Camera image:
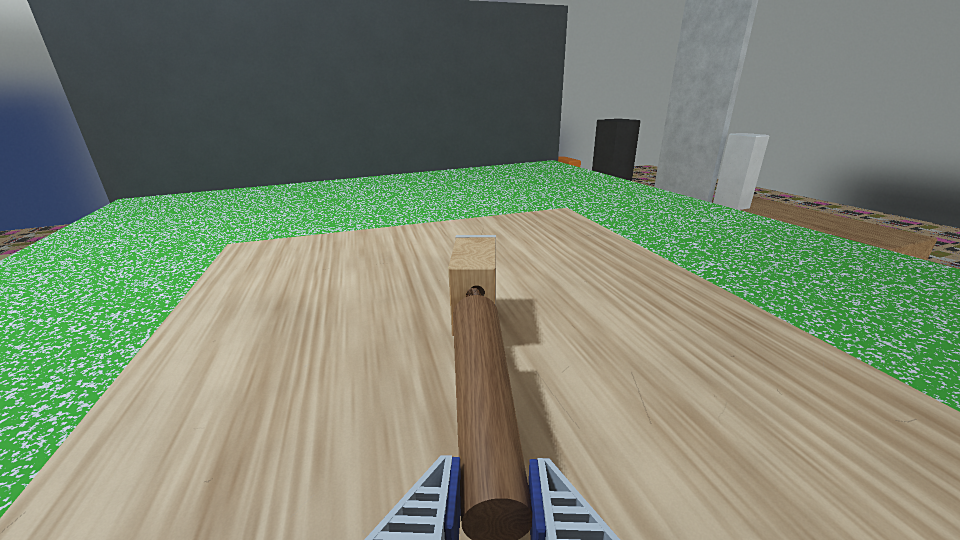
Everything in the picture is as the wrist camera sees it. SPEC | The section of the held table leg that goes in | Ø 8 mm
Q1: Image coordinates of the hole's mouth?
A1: (476, 292)

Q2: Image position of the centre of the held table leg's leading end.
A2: (473, 294)

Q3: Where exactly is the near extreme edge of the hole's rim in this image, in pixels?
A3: (477, 285)

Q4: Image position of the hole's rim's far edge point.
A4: (476, 299)

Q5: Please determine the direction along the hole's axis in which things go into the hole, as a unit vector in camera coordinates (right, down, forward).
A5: [0.05, -0.40, 0.91]

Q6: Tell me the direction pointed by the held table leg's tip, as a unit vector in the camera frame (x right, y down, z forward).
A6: [-0.05, -0.41, 0.91]

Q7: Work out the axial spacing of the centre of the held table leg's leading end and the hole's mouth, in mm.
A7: 1.6

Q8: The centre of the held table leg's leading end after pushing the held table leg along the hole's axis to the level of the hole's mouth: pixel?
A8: (473, 292)

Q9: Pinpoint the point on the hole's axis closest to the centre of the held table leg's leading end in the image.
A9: (476, 294)

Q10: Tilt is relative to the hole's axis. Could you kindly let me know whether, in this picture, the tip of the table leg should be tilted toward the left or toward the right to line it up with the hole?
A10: The tip should be tilted toward the right.

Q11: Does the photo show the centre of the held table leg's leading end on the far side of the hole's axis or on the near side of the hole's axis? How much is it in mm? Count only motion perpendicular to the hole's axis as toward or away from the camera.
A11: 0.2 mm to the far side

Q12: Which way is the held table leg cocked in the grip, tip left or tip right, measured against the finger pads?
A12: left
